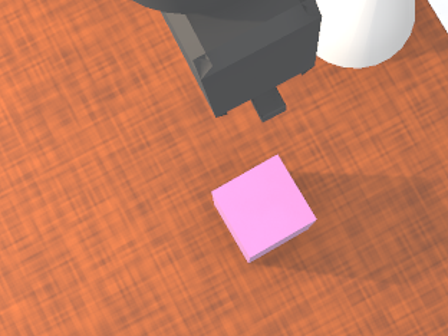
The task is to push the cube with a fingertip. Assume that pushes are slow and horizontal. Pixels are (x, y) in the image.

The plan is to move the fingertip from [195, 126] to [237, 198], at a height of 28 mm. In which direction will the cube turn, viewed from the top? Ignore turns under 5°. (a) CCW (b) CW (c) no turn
a

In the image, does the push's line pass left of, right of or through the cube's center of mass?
Left of it
